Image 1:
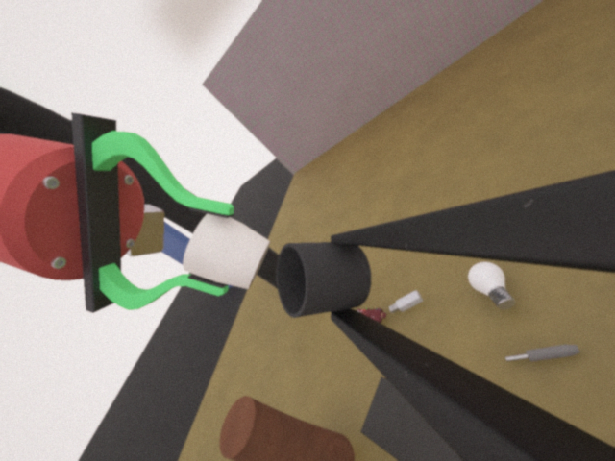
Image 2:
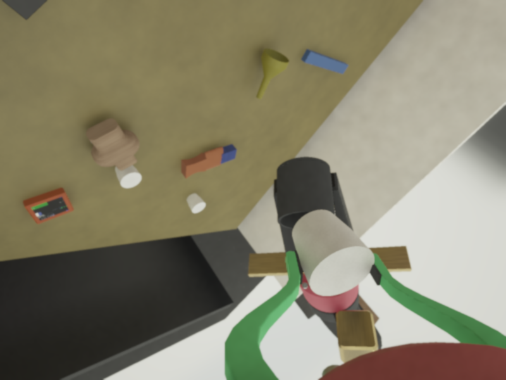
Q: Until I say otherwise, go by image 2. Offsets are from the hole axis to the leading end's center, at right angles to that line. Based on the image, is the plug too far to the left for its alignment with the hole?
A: No
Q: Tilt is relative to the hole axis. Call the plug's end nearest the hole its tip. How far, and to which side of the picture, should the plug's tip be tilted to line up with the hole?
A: 21° to the right
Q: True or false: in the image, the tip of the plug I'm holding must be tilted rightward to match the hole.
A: True
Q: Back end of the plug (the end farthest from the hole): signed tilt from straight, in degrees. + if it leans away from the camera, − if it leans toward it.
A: -27°
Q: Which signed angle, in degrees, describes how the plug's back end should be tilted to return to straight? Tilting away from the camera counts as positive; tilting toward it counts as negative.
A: +27°
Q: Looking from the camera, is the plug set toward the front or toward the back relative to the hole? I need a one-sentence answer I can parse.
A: It is set toward the front.
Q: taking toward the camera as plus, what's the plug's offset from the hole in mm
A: +13.0 mm
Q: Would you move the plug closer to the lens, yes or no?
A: No
